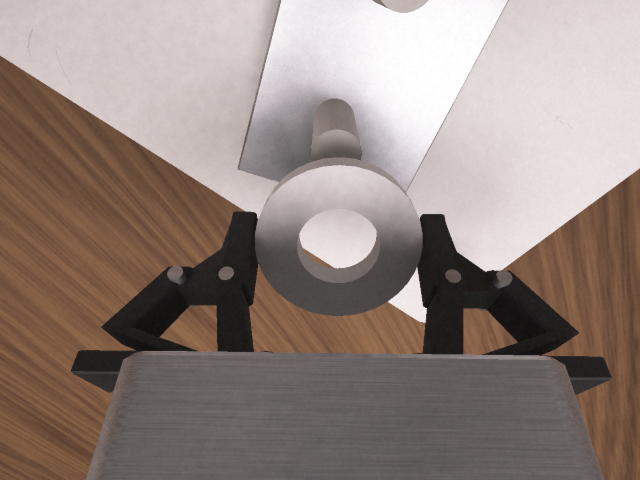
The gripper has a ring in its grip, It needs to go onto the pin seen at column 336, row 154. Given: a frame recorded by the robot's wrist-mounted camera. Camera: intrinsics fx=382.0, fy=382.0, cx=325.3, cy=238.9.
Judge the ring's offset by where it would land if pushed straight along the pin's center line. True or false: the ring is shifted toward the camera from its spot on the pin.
False
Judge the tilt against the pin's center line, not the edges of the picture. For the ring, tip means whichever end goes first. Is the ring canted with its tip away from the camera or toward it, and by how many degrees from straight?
Tip away from the camera, 8.8°
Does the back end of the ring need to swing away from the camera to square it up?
Yes
